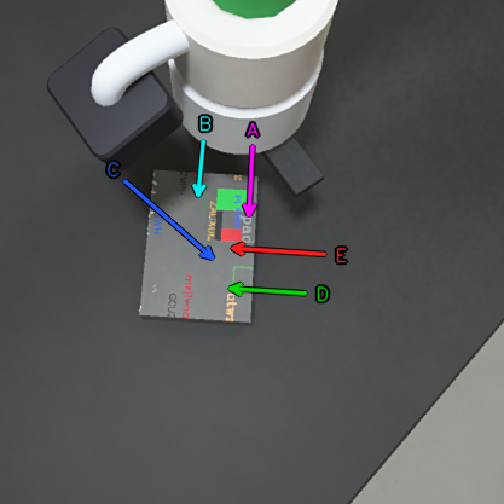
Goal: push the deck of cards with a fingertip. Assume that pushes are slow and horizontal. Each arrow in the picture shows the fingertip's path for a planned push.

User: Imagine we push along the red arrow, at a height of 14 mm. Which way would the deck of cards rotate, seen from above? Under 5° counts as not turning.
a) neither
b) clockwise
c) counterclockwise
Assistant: a
